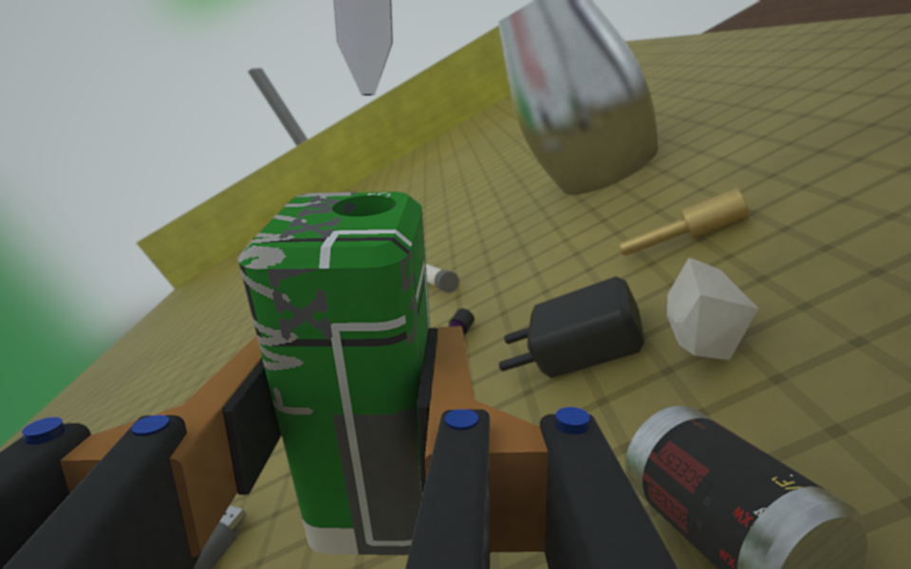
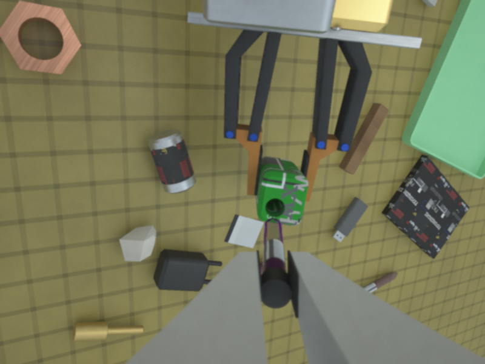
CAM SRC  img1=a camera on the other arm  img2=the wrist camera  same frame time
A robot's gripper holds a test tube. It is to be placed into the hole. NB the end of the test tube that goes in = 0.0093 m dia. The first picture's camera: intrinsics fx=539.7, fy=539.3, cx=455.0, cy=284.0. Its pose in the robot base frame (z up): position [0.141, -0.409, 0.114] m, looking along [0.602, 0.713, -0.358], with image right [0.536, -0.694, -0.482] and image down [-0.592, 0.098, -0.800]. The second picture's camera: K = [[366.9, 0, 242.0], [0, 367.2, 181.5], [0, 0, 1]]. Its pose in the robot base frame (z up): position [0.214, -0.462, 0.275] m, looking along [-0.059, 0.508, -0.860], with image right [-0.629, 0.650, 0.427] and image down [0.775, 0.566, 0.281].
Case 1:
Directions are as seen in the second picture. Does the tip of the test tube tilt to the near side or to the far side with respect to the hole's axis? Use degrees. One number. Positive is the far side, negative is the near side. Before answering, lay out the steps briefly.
Tip at [272, 221]
50 mm back along its center line: [274, 259]
If it were straight, that would be at [280, 257]
The difference has a component of 0.7 px to the far side
At about 2.23 px/mm, that's 0.7 / 2.23 = 0.3 mm
Its back end leans asin(0.3 / 50) = 0° that way
So: 0
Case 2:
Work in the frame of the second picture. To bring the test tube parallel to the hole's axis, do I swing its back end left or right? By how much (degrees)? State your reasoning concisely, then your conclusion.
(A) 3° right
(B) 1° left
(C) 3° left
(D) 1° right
Tip at [272, 221]
50 mm back along its center line: [274, 259]
If it were straight, that would be at [280, 257]
The difference has a component of 6.5 px left
At about 2.38 px/mm, that's 6.5 / 2.38 = 2.7 mm
Its back end leans asin(2.7 / 50) = 3° that way, so its tip points right
So: A
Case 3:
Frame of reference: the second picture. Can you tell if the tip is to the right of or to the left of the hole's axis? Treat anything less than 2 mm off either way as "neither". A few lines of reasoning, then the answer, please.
Tip at [272, 221], hole at [275, 207]
Gap along the axis ≈ 19.2 mm
Pushed straight in, it lands at [270, 211]
Its miss has a component of 5.2 px left
Scale that way ≈ 1.66 px/mm
Offset = 5.2 / 1.66 = 3.1 mm
So: left
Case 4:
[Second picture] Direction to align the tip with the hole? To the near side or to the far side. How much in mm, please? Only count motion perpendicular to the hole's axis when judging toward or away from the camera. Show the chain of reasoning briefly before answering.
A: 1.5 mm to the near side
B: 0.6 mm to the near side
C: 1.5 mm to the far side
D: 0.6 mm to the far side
The second picture: tip at [272, 221], hole at [275, 207]
The first picture: tip at [368, 94], hole at [364, 205]
Let g be the gap along the axis, d the offset away from the second picture's camera, and s the offset to the right in the second picture
s ≈ -3.2 mm
In the second picture it looks 6.7 mm out along the axis: 0.28 g + 0.96 d + 0.02 s = 6.7
In the first picture it looks 18.8 mm out along the axis: 0.95 g + 0.32 d - 0.05 s = 18.8
Solving: g = 19.1 mm, d = 1.5 mm
So: A
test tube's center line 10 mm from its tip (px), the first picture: [364, 31]
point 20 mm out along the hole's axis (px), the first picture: [350, 92]
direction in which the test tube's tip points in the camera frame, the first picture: [-0.01, 0.90, 0.44]
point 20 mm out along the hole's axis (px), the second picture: [277, 217]
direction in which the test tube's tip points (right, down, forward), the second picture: [0.07, -0.22, 0.97]
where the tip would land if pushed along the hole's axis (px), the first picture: [379, 200]
